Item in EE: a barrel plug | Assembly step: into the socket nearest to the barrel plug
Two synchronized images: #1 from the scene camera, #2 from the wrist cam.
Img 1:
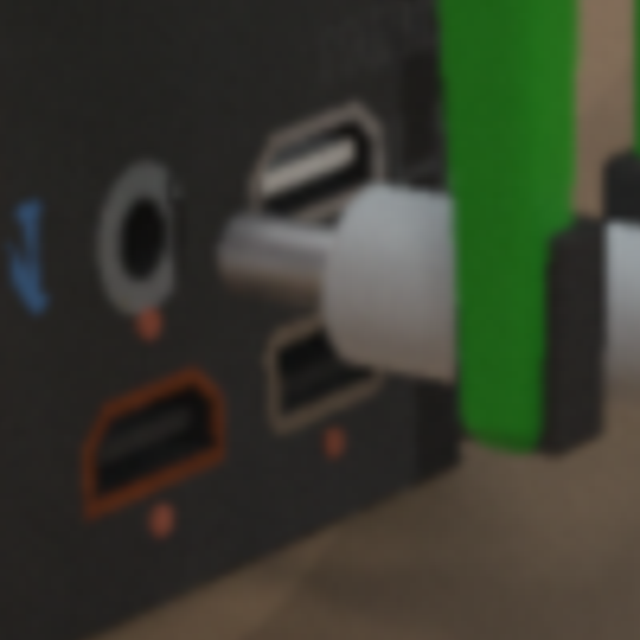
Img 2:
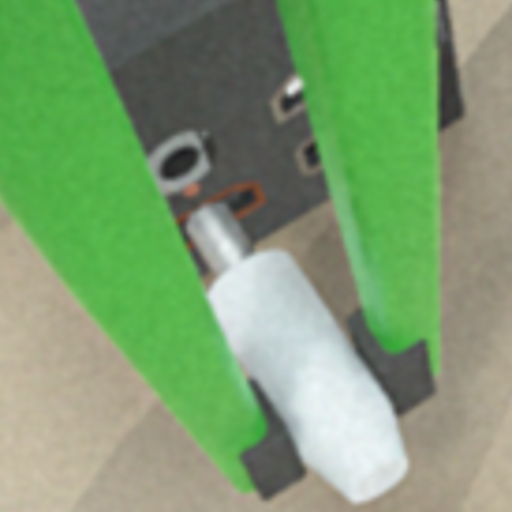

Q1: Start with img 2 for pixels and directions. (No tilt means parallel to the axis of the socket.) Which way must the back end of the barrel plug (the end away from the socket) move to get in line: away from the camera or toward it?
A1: Toward it

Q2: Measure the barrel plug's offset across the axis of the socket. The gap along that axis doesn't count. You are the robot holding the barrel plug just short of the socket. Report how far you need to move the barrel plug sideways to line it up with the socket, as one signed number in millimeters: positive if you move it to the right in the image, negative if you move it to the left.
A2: +1.2 mm

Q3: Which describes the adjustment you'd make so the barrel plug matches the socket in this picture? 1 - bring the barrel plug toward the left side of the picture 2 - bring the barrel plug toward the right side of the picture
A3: 2

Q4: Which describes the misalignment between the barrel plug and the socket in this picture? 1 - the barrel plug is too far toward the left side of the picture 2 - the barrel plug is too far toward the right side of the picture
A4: 1
